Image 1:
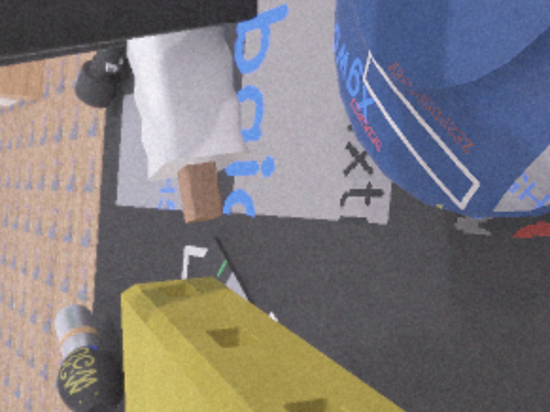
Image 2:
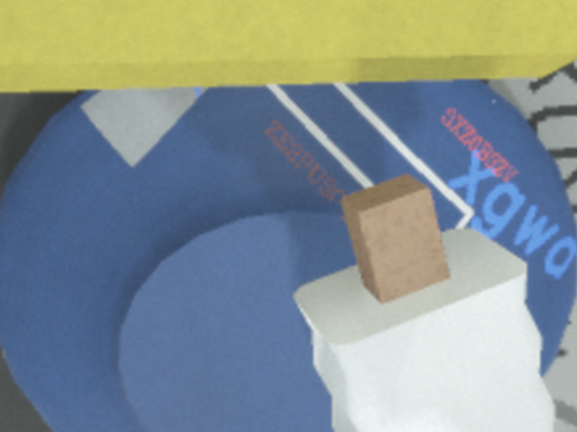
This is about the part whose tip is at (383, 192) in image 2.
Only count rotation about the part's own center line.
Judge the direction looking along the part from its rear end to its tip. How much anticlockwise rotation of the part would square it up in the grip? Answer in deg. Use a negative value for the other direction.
+19

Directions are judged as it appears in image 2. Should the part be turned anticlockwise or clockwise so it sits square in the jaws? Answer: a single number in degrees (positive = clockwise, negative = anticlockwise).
+19

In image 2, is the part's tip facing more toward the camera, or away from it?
Toward

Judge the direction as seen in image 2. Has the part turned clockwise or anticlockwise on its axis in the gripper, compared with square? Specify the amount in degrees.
Anticlockwise, 19°

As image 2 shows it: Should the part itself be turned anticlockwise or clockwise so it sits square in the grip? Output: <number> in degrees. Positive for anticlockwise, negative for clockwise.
-19
